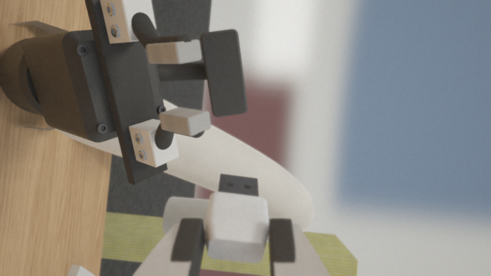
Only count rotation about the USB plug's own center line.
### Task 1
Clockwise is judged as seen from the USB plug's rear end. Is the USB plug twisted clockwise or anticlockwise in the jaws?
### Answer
Clockwise

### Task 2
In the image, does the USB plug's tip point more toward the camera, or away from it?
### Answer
Away

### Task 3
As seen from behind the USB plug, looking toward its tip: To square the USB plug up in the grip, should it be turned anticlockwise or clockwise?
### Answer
Anticlockwise

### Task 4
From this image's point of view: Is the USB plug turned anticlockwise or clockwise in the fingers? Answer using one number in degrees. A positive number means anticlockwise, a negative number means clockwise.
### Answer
-10.2
